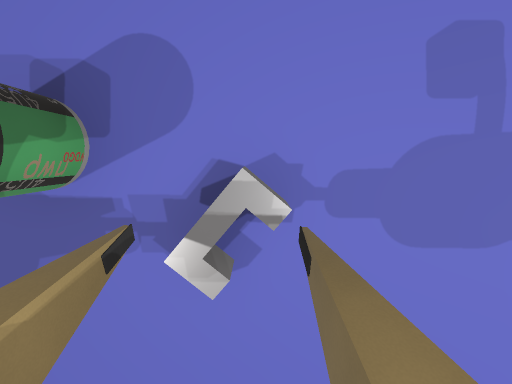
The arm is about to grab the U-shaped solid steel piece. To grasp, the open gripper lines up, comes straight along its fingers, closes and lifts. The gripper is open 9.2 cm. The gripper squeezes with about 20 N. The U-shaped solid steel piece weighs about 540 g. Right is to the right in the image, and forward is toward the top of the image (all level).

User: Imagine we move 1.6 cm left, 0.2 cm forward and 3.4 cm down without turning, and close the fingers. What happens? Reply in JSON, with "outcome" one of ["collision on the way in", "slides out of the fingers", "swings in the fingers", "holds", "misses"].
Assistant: {"outcome": "collision on the way in"}

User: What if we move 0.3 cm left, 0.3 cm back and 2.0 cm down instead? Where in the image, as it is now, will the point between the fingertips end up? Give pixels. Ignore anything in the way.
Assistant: [217, 227]

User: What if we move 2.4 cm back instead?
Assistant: [217, 273]
